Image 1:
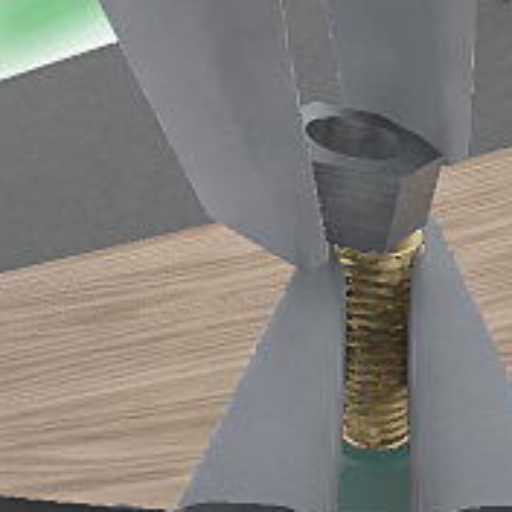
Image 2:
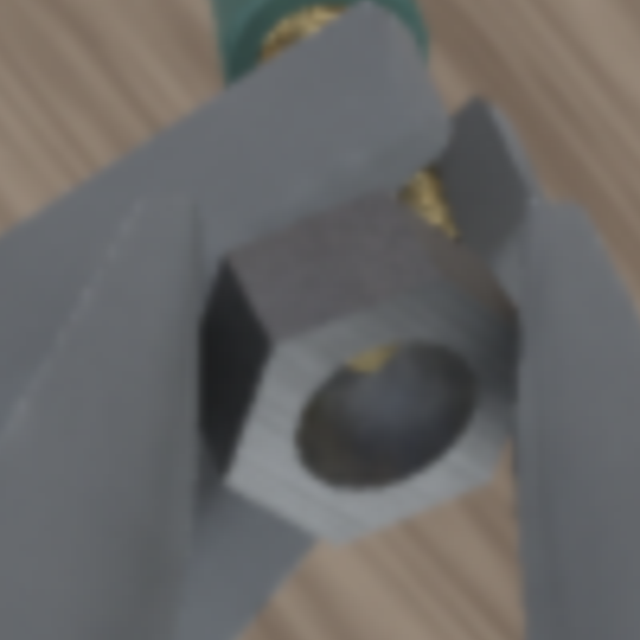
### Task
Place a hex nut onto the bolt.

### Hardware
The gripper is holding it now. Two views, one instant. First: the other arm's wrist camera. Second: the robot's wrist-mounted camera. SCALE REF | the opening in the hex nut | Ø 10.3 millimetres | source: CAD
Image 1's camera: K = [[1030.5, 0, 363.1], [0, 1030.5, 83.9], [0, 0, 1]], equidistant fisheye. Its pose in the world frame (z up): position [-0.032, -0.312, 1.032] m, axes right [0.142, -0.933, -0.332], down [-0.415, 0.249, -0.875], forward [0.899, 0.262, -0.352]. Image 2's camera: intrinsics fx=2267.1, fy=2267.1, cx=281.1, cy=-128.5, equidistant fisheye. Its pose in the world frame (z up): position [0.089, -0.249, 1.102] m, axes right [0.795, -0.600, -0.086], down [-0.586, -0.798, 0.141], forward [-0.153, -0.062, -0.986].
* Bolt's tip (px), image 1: (379, 230)
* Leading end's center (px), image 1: (338, 211)
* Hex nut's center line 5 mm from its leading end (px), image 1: (348, 168)
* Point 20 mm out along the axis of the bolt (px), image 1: (380, 60)
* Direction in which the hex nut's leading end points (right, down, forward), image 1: [-0.20, 0.93, 0.32]
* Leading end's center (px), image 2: (331, 321)
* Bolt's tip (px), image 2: (393, 310)
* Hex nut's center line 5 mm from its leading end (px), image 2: (364, 376)
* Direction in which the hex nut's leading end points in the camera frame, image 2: [-0.33, -0.45, 0.83]
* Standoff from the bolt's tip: 3.4 mm
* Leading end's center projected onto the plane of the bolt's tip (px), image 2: (324, 287)
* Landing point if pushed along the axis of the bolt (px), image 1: (339, 238)

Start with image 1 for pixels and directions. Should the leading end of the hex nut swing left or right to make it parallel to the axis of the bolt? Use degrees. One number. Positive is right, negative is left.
12

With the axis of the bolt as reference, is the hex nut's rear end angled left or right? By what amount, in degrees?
Right, 12 deg

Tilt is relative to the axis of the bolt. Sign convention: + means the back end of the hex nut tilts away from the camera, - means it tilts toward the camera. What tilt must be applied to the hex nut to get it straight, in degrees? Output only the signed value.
-7

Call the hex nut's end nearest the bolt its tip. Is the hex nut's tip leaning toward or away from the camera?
It's leaning toward the camera.

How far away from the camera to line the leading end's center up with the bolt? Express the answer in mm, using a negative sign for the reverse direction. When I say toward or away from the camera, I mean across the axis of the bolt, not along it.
1.4

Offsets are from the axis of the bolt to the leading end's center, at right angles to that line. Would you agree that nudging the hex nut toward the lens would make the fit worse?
Yes
